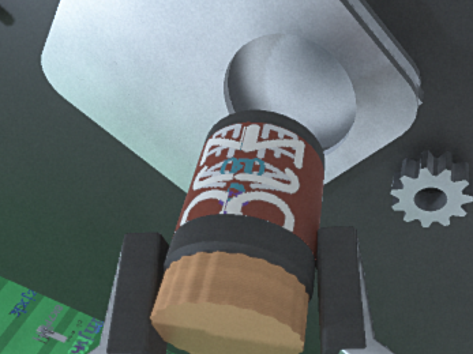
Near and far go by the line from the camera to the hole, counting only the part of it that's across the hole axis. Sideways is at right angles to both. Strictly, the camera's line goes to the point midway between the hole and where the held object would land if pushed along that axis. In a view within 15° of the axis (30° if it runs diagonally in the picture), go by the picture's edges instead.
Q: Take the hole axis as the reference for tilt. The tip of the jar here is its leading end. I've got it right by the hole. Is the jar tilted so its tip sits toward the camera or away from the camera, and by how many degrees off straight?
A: Tip toward the camera, 2°

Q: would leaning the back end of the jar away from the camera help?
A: no

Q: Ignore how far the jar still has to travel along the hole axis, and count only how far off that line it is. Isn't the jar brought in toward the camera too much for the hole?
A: No

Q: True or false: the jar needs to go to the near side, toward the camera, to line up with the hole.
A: True

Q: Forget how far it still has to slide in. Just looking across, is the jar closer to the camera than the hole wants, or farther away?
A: farther away

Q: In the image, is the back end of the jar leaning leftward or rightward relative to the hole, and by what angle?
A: Rightward, 10°

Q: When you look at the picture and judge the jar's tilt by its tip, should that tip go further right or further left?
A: The tip should go further right.

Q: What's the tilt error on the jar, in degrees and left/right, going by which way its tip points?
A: 10° left
